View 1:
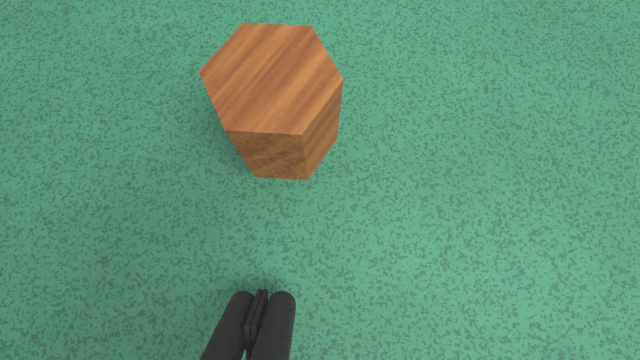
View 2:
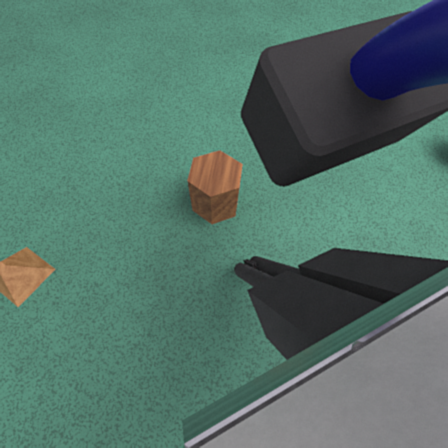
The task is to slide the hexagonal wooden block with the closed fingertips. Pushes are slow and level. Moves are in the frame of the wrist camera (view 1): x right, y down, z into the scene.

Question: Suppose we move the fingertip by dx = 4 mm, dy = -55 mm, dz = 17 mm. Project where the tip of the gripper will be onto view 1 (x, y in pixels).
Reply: [283, 133]

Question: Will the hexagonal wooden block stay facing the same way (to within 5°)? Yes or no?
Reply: Yes

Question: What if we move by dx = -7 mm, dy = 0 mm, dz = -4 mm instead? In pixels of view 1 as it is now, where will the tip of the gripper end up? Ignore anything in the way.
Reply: [235, 309]
